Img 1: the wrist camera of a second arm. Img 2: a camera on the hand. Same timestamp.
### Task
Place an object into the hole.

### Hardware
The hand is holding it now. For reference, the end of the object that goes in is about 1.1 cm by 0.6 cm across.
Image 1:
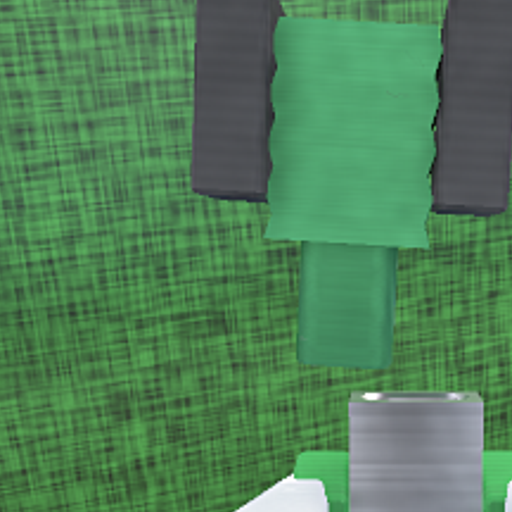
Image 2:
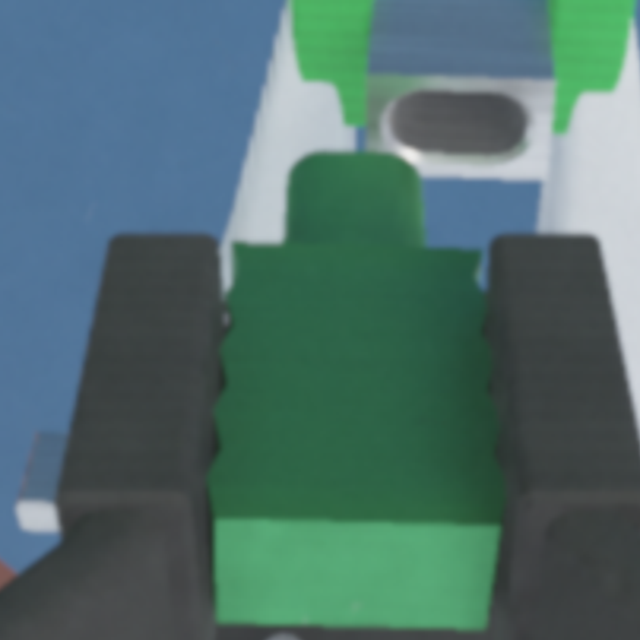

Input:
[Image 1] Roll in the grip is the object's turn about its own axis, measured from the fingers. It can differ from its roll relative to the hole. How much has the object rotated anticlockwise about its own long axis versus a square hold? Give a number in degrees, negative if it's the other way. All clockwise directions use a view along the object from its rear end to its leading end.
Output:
-2
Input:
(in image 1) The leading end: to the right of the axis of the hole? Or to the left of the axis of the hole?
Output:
left
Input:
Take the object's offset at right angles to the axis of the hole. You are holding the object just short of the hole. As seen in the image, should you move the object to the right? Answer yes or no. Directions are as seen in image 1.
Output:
Yes
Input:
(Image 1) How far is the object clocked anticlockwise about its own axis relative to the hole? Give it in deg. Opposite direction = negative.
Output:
-2
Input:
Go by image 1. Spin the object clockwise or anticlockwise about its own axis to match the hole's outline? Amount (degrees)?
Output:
2° anticlockwise
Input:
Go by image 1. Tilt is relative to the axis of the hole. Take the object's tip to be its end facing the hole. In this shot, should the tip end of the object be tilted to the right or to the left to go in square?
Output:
It should be tilted to the right.
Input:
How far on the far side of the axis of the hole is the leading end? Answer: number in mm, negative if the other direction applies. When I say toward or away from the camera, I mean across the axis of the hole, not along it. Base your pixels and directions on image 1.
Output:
-2.4
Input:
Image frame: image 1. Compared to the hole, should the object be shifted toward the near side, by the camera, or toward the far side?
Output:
Toward the far side, 2.4 mm.
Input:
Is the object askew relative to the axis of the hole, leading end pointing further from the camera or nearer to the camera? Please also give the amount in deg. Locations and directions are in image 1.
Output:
1° further
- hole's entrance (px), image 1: [415, 396]
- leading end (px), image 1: [343, 364]
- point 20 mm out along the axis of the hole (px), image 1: [415, 221]
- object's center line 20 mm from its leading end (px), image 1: [353, 184]
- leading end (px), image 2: [354, 178]
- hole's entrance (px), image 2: [458, 128]
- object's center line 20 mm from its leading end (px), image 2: [354, 366]
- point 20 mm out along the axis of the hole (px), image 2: [458, 301]
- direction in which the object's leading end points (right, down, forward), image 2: [0.00, -0.54, 0.84]
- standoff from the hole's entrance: 4.0 mm
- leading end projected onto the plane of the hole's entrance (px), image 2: [357, 147]
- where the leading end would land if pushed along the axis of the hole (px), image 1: [343, 399]
